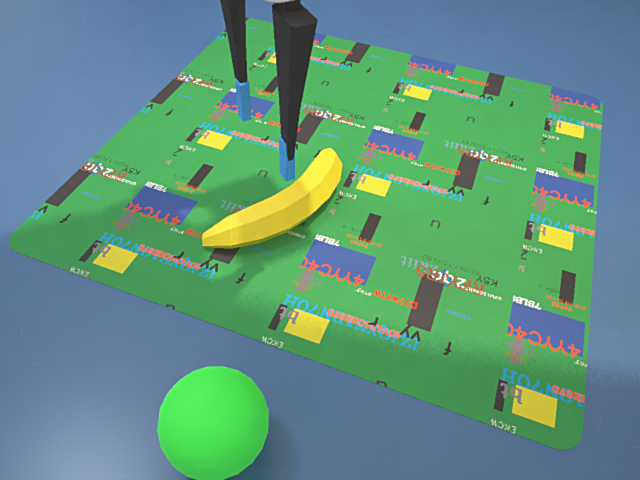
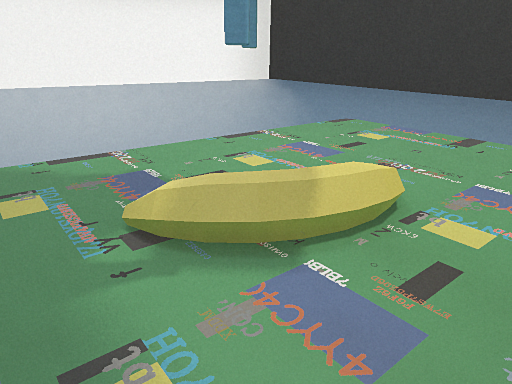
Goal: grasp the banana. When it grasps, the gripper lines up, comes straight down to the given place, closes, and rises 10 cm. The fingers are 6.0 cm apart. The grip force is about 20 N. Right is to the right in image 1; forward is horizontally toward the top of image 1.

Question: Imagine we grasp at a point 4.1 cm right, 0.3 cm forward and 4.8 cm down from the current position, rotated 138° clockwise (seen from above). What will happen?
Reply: The fingers miss it, and close on air.
